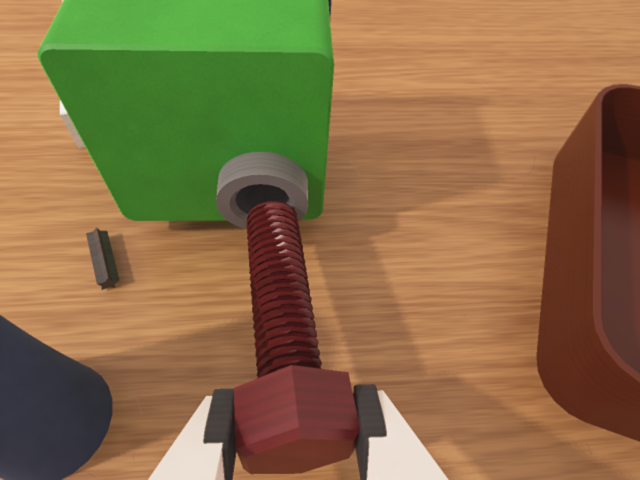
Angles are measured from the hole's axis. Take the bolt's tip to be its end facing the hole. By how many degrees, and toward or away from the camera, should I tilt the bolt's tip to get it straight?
8 degrees, toward the camera.
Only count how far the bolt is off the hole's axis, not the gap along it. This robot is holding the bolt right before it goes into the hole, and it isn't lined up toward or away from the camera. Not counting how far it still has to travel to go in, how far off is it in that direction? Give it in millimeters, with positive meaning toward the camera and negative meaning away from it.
-6 mm
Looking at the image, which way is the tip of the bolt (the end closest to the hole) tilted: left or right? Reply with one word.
left
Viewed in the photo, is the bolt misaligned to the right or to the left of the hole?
Right
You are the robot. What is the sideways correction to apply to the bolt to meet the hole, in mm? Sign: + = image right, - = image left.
-4 mm
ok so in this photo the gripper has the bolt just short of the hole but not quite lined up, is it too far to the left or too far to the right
too far to the right
